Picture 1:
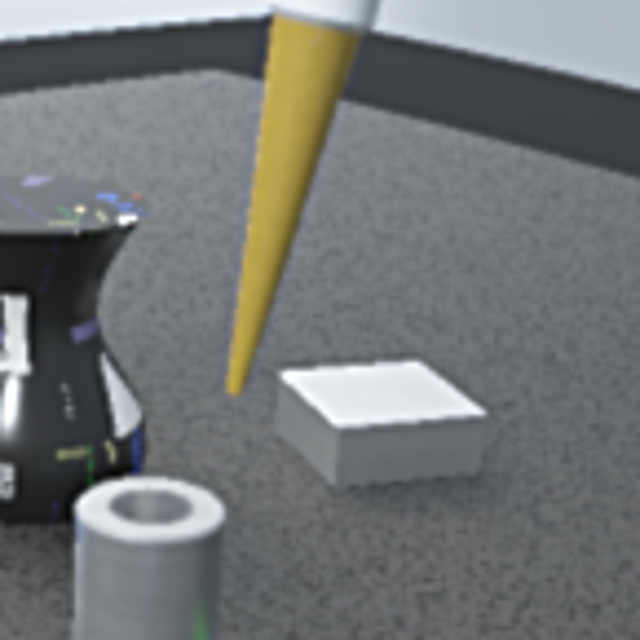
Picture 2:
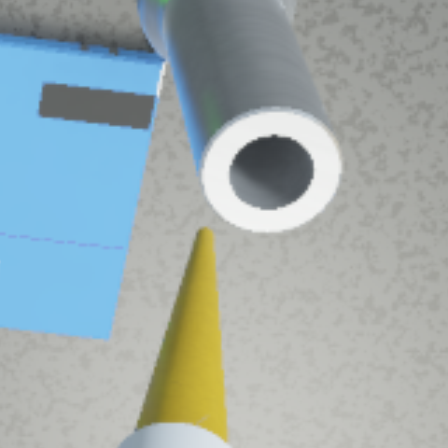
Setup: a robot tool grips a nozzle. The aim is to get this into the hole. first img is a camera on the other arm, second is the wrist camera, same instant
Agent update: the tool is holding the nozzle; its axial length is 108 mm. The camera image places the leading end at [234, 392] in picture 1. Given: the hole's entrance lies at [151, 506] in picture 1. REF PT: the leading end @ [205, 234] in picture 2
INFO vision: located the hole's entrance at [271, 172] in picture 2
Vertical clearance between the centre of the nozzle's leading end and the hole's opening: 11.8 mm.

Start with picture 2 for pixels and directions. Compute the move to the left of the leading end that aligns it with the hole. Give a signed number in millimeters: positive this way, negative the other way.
-8.2
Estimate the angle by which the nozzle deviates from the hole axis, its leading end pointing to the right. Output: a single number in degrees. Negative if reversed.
9.9
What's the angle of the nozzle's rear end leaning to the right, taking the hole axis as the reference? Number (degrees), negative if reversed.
-9.9
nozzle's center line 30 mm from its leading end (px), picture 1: [300, 103]
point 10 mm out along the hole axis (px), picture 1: [155, 415]
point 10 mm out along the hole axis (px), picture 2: [286, 220]
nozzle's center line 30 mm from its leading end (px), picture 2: [184, 411]
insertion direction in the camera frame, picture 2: [0.01, -0.42, 0.91]
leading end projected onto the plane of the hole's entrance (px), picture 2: [191, 178]
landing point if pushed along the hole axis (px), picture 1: [227, 498]
